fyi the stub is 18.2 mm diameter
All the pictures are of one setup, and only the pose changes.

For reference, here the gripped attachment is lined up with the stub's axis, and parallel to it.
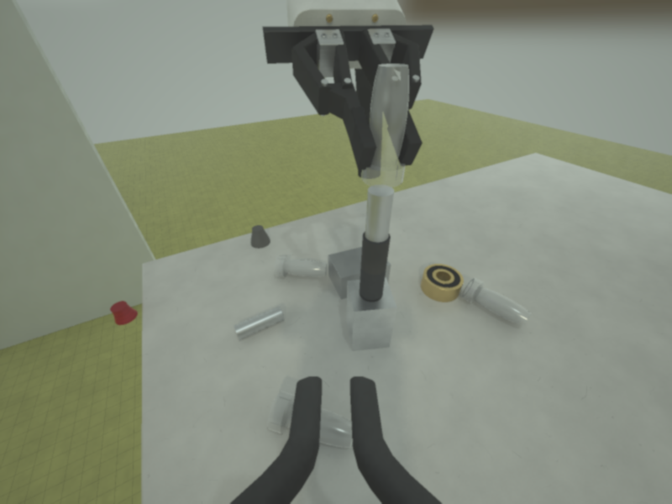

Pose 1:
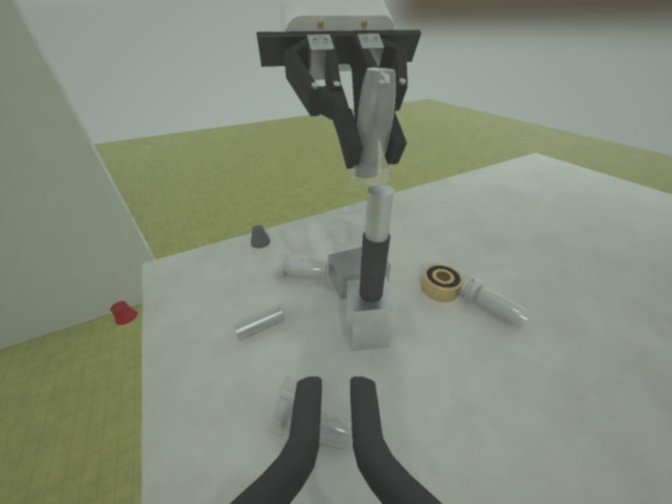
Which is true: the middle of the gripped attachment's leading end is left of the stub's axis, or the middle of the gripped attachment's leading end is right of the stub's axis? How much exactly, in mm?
Left, 9.5 mm
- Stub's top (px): (380, 190)

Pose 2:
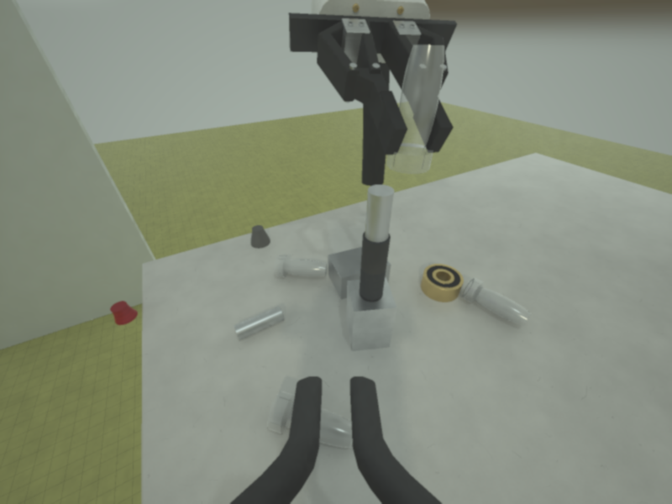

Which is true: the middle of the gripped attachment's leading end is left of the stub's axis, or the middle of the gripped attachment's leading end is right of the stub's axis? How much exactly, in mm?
Right, 15.8 mm
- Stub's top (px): (380, 190)

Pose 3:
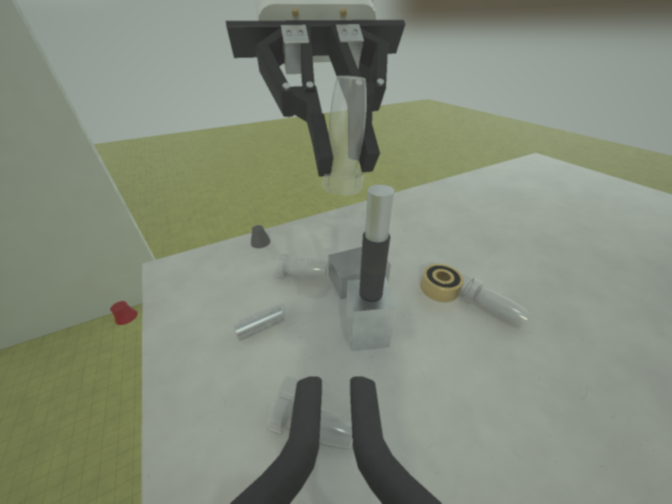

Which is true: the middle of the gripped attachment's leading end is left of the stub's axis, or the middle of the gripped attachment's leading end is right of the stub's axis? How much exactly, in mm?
Left, 27.3 mm
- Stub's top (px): (380, 190)

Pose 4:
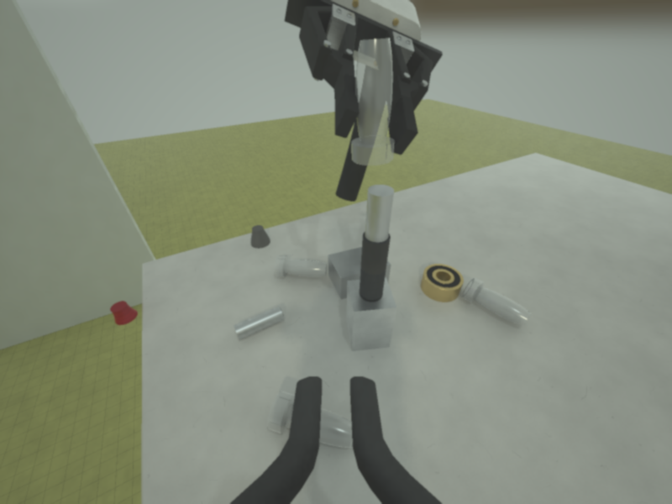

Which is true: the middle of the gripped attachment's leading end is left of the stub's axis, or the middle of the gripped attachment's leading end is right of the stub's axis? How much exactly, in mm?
Left, 7.7 mm
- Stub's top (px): (380, 190)

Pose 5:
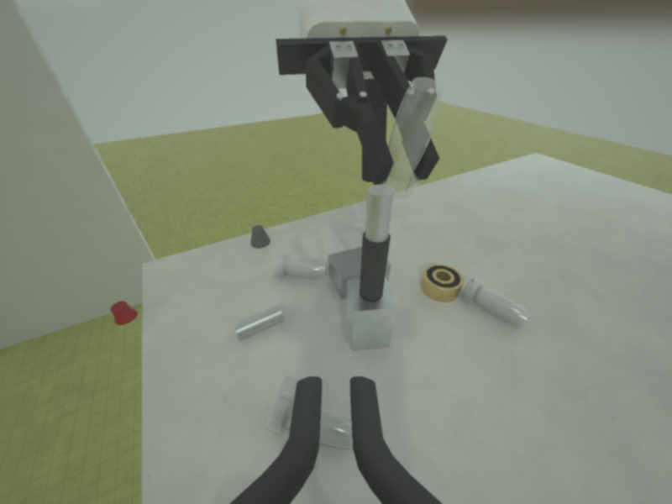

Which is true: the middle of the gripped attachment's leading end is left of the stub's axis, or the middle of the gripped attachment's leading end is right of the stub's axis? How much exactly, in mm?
Right, 8.1 mm
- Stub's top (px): (380, 190)

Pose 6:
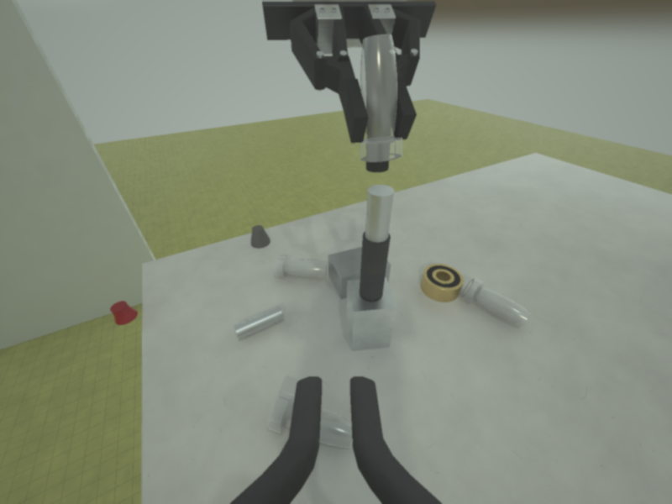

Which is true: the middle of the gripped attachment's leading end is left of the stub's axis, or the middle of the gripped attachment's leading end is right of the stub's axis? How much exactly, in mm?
Left, 2.1 mm
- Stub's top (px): (380, 190)

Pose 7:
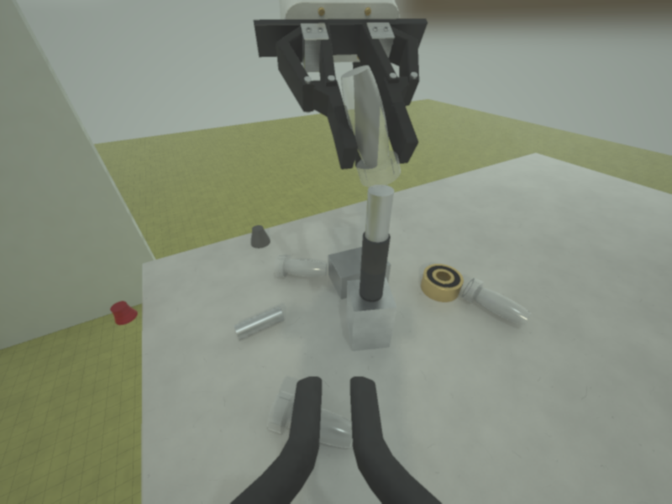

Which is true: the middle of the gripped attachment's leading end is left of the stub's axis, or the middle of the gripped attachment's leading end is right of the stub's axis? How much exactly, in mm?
Left, 1.3 mm
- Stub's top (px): (380, 190)
